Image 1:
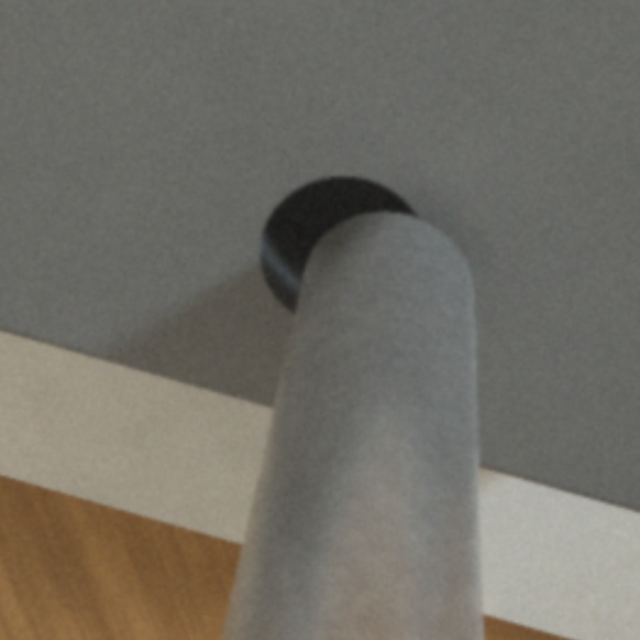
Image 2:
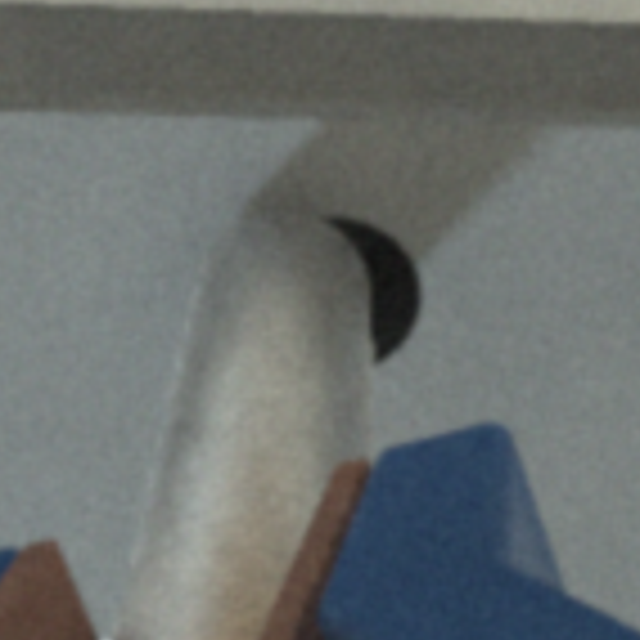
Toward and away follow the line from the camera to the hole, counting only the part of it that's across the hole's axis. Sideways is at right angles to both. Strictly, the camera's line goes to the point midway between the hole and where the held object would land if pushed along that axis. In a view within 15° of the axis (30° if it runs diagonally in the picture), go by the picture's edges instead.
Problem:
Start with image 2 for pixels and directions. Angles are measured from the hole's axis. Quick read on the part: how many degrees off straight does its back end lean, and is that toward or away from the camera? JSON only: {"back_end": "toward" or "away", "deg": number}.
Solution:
{"back_end": "toward", "deg": 4}
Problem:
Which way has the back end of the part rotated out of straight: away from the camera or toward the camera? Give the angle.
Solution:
Toward the camera, 4°
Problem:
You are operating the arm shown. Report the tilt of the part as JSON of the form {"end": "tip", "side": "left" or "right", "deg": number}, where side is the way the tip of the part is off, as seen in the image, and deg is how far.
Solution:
{"end": "tip", "side": "left", "deg": 5}
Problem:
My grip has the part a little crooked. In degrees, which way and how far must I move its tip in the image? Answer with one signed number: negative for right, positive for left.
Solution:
-5°
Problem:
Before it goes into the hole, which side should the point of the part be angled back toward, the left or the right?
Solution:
It should be angled back toward the right.
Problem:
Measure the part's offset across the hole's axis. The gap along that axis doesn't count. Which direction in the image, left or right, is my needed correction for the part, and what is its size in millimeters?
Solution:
Right, 5 mm
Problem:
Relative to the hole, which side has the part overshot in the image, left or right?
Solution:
Left
